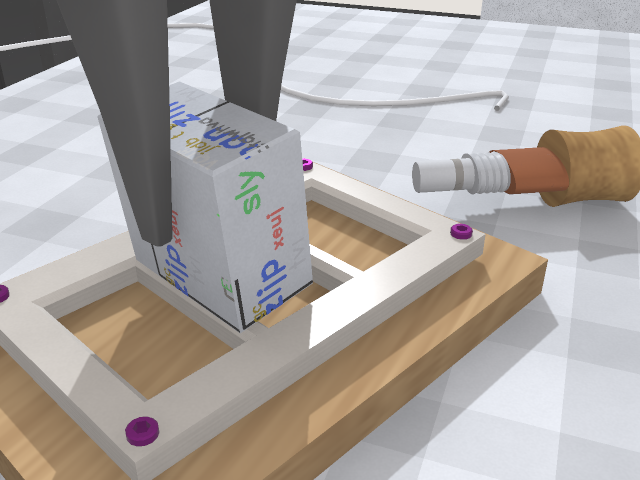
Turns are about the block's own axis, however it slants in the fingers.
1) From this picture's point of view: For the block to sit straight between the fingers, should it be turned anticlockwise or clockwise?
Anticlockwise

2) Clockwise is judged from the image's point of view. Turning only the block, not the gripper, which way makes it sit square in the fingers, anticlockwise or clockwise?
Anticlockwise

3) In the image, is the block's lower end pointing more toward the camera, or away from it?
Away
